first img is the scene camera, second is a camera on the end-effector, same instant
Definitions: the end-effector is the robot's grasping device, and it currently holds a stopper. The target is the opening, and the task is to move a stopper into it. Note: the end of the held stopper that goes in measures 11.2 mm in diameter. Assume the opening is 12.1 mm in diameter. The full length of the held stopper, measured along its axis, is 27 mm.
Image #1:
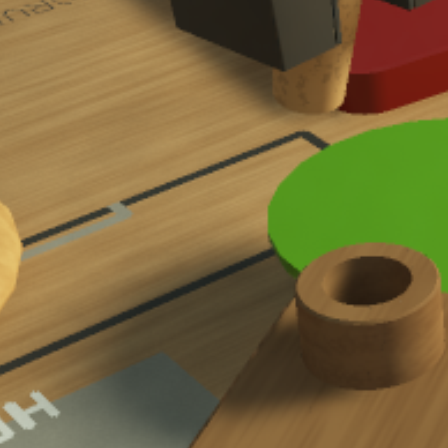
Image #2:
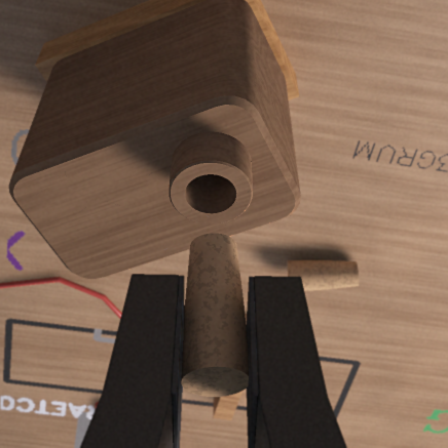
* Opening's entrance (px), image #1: (367, 280)
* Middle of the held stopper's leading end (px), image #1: (308, 93)
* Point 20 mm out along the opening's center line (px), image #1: (355, 152)
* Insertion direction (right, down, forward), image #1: [0.01, 0.85, 0.53]
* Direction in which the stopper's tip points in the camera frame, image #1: [-0.17, 0.78, 0.60]
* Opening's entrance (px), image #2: (210, 194)
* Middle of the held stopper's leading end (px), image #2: (213, 246)
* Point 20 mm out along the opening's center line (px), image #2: (209, 258)
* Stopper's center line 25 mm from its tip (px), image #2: (215, 370)
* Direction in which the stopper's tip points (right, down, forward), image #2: [-0.02, -0.67, 0.74]
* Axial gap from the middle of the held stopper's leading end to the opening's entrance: 25.4 mm
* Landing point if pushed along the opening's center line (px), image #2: (214, 164)
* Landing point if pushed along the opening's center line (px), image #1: (326, 255)

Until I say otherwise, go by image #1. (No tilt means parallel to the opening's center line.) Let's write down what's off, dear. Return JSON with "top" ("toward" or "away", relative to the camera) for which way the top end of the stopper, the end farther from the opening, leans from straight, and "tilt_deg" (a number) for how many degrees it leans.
{"top": "toward", "tilt_deg": 7.6}

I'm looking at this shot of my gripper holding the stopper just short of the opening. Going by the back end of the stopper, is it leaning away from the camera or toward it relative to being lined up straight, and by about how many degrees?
Toward the camera, 7.6°

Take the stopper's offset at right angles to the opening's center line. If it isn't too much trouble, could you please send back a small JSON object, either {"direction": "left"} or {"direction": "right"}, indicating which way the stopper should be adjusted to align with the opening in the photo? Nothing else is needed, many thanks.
{"direction": "right"}

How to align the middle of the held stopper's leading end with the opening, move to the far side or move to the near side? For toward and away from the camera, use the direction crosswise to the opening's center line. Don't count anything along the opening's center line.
Near side

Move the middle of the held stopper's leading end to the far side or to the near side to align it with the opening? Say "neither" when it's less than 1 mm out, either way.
Near side

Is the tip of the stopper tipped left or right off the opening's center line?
Left
